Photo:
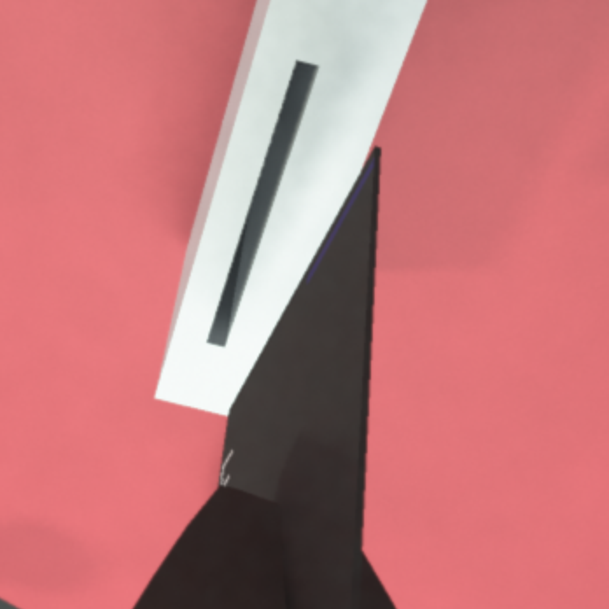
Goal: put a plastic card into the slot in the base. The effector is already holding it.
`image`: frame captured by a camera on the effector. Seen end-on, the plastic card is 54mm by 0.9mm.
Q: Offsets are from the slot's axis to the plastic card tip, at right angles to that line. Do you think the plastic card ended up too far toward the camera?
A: No

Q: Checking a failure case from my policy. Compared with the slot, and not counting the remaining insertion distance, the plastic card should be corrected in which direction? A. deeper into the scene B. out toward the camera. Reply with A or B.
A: B

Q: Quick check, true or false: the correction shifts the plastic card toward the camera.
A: True

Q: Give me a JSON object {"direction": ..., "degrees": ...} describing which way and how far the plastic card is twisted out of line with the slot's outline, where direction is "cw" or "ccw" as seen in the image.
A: {"direction": "cw", "degrees": 7}

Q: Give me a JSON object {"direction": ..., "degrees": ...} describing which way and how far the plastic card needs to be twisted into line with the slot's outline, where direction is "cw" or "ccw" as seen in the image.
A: {"direction": "ccw", "degrees": 7}

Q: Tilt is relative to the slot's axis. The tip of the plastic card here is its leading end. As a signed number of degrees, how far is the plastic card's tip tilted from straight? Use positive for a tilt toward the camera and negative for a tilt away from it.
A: -2°

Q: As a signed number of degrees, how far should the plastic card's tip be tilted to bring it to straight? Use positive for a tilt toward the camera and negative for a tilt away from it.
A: +2°

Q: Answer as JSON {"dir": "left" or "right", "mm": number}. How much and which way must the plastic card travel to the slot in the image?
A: {"dir": "left", "mm": 7}

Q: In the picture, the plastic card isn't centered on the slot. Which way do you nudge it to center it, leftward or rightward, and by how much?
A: Leftward, 7 mm

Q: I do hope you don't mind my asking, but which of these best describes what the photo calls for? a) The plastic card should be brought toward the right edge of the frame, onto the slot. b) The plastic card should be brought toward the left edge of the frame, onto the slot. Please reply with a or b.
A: b
